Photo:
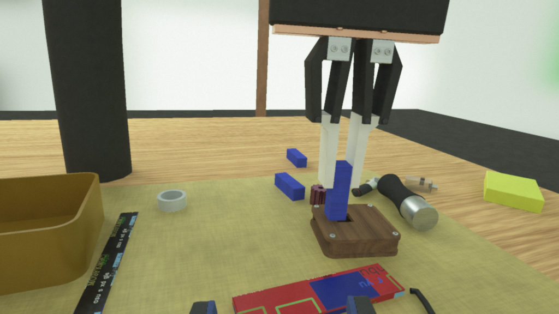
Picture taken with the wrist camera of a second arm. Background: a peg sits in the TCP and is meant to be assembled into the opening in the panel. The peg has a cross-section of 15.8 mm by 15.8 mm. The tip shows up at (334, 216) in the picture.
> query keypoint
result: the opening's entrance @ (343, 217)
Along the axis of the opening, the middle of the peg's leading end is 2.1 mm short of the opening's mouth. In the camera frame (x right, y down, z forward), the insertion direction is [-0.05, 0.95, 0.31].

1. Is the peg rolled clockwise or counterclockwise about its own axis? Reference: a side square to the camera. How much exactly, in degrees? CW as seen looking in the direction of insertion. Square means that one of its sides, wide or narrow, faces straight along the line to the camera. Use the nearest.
Counterclockwise, 21 degrees

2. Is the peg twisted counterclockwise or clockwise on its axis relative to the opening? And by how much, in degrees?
0 degrees

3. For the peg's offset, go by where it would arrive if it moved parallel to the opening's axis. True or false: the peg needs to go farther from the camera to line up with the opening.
True

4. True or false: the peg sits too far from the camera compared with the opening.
False

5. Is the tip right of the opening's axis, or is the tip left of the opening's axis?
Left

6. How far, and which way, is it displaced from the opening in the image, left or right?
8.0 mm left
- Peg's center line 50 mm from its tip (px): (340, 166)
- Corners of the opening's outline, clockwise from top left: (332, 213), (348, 213), (354, 221), (337, 222)
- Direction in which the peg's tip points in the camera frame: [-0.05, 0.95, 0.31]
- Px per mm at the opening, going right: 1.1
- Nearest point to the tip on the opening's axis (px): (343, 215)
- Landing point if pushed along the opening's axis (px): (334, 218)
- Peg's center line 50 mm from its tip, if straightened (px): (340, 166)
